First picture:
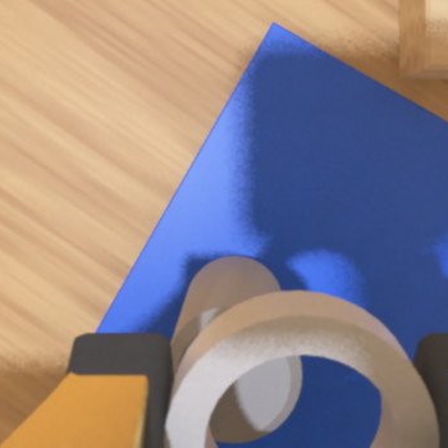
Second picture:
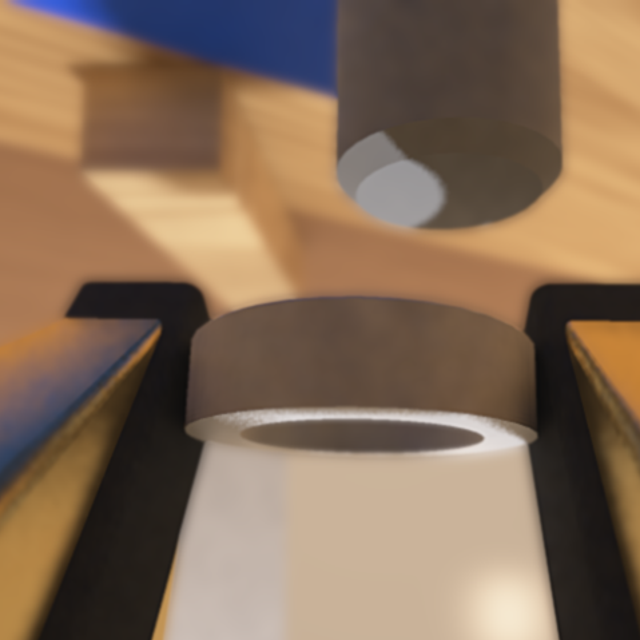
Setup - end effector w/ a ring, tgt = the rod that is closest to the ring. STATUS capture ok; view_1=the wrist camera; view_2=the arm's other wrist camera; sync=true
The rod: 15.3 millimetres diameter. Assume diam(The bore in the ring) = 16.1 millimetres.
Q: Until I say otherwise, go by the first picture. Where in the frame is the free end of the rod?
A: (233, 379)
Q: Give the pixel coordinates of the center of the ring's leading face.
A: (294, 408)
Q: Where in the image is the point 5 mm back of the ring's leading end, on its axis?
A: (300, 440)
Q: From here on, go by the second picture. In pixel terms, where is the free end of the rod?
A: (448, 197)
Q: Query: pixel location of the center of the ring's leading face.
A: (364, 353)
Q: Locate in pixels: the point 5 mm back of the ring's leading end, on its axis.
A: (363, 425)
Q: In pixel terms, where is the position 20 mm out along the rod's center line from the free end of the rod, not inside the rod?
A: (451, 495)
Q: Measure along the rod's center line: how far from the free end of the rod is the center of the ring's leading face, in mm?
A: 10.5 mm
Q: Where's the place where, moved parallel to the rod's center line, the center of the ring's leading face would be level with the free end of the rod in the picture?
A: (365, 206)
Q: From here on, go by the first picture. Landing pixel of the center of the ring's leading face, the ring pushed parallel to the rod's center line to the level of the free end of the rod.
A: (285, 366)
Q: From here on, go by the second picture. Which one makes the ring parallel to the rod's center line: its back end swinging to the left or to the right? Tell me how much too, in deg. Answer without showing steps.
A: right, 0.6°
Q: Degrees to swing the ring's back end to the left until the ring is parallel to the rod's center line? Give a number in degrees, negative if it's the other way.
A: -0.6
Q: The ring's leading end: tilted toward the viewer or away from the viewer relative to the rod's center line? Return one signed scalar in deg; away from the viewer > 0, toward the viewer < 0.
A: 6.4
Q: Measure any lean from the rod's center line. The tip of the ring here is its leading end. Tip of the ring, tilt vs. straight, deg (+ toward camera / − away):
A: -6.4°
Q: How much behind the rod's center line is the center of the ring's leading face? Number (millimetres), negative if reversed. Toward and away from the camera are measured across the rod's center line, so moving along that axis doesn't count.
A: 1.3
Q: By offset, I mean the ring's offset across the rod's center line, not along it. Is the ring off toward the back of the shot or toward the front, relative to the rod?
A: Toward the back
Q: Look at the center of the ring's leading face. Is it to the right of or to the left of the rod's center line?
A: left
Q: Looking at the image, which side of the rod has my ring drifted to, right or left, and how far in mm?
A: Left, 5.7 mm
